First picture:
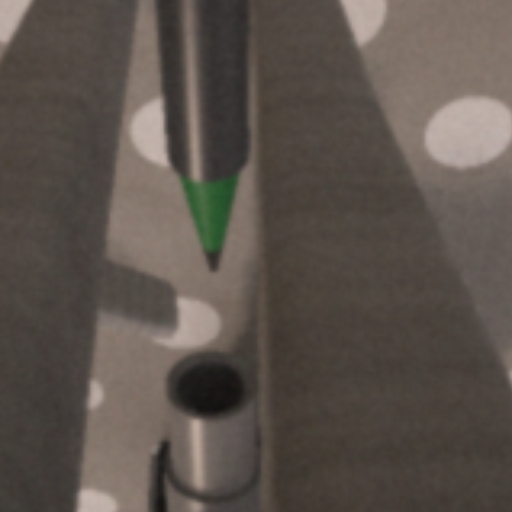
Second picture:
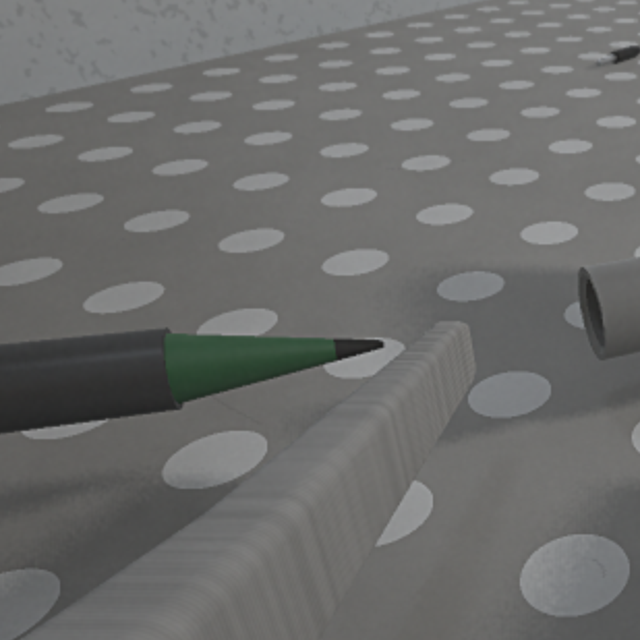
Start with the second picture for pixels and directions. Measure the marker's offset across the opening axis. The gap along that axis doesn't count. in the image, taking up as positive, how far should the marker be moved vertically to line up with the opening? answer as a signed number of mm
-2.2 mm

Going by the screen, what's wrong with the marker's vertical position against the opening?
It's high

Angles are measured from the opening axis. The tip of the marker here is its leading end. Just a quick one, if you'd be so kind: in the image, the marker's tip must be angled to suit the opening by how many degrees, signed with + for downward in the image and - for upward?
-5°

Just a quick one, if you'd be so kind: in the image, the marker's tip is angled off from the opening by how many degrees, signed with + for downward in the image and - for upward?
+5°

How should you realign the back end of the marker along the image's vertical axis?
Tilt it down

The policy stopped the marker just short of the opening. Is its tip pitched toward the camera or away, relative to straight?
Its tip is pitched away from the camera.
